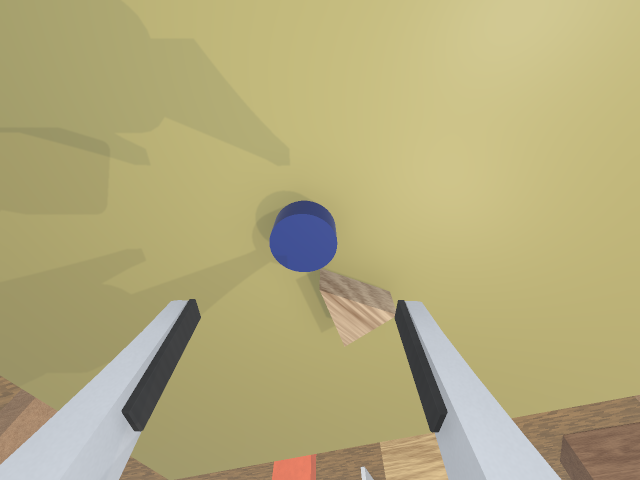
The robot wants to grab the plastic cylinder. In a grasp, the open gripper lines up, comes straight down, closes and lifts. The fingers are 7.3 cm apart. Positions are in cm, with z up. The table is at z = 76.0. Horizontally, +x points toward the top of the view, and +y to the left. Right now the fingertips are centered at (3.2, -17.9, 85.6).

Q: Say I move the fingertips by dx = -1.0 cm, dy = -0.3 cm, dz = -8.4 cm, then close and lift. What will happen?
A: It's held firmly, and lifts cleanly.

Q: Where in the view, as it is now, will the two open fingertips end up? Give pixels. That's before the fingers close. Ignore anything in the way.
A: (257, 227) and (367, 227)

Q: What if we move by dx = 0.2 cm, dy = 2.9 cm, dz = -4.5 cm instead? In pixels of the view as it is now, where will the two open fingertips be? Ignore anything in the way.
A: (175, 241) and (318, 242)

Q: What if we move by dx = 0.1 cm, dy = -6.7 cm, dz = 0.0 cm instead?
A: (378, 306) and (576, 307)

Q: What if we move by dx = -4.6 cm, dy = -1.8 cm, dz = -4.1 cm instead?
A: (274, 315) and (398, 315)

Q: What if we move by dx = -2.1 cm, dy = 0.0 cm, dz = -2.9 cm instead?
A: (231, 297) and (375, 297)

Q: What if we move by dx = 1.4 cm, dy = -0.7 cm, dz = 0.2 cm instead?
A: (209, 280) and (424, 281)

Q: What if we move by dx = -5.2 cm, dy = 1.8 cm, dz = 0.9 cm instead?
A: (176, 410) and (342, 410)

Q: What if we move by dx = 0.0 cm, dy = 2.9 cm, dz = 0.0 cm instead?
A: (121, 307) and (318, 307)

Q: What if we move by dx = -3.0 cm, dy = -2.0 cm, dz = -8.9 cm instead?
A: (284, 249) and (386, 249)
